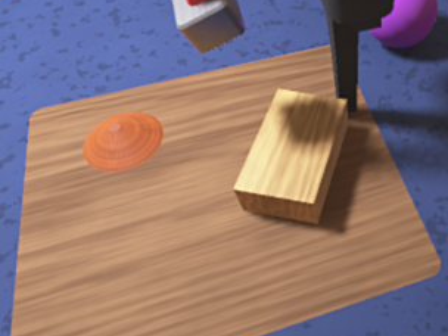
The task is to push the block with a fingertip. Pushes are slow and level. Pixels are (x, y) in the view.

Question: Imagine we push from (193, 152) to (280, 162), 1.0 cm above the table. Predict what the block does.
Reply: It slides, and turns counterclockwise by about 15° (seen from above).

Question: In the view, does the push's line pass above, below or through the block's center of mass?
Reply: Below it

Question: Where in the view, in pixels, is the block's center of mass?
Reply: (296, 153)

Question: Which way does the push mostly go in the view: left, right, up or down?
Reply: right
